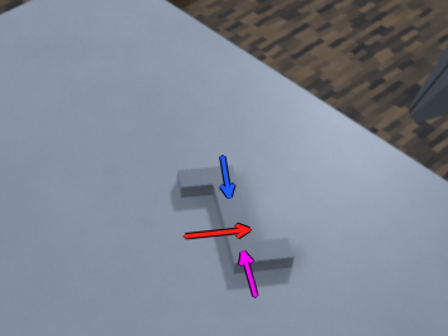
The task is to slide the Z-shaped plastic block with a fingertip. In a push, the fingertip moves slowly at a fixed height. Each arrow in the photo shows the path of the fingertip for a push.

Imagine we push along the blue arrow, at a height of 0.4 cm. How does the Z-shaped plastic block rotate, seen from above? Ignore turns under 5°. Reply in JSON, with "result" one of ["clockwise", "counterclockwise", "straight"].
{"result": "straight"}
